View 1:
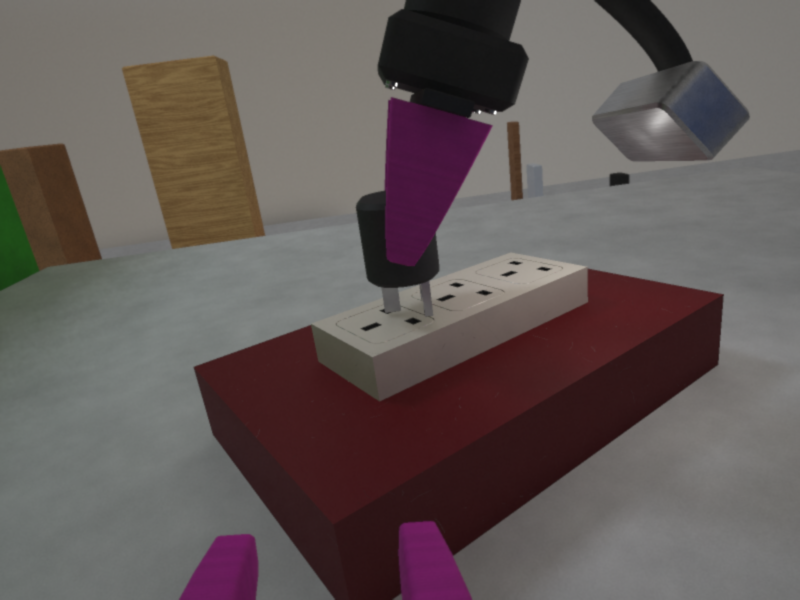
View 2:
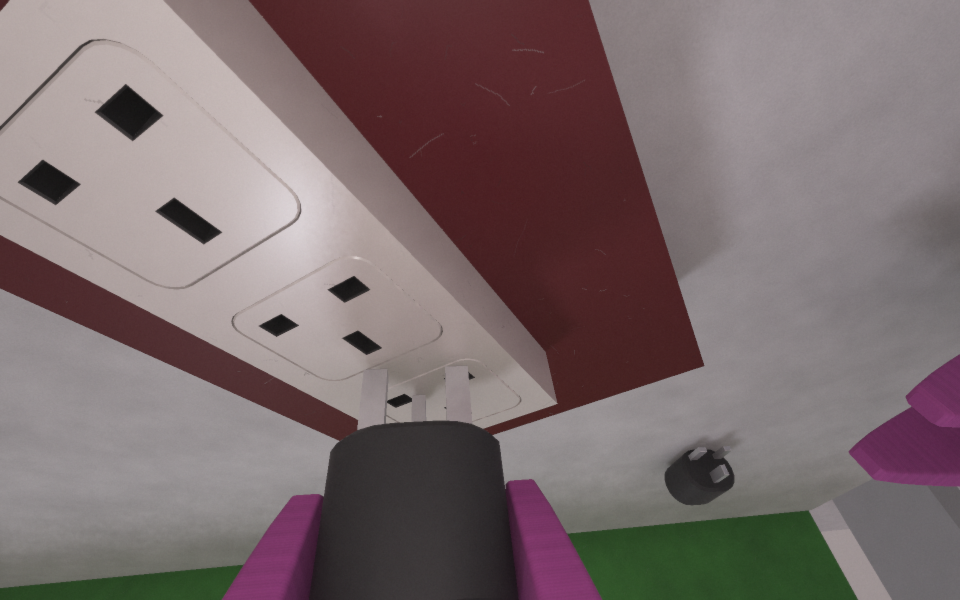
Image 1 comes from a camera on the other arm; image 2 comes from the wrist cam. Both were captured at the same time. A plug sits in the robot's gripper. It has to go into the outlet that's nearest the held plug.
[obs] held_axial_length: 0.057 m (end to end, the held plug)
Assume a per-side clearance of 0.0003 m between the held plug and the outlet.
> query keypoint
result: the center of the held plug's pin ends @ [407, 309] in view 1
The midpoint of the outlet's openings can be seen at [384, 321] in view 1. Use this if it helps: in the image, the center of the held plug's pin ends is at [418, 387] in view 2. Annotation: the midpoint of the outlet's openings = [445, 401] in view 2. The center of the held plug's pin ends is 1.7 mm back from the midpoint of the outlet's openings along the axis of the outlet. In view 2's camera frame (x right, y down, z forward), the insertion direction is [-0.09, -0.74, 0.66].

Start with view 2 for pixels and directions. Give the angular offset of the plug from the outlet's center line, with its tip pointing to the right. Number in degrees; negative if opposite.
0
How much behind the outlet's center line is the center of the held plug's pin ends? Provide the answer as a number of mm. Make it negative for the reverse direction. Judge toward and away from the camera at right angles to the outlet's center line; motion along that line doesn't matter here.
-12.3
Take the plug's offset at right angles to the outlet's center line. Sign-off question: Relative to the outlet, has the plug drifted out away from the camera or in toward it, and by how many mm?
In toward the camera, 12.3 mm
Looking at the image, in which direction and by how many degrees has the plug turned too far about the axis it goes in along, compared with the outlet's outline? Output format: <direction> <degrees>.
clockwise 33
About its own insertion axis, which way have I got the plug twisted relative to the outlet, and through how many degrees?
Clockwise, through 33 degrees.
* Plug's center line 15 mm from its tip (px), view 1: [404, 280]
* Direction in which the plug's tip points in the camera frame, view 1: [0.12, 0.94, 0.33]
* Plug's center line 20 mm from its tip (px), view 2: [417, 454]
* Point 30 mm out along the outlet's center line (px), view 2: [449, 499]
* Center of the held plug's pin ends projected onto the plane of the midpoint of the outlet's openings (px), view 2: [418, 382]
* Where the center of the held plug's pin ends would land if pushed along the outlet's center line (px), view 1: [408, 312]
